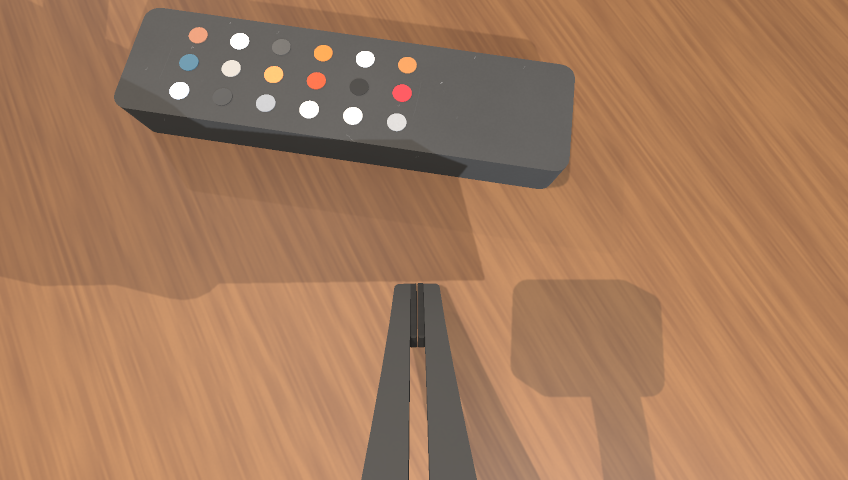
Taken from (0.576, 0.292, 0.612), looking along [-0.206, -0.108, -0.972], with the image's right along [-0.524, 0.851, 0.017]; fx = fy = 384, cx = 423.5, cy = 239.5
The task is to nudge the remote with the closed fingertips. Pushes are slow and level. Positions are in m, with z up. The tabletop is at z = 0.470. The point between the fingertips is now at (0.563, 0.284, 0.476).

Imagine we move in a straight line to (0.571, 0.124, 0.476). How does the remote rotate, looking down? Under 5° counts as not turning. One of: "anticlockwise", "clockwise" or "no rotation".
no rotation
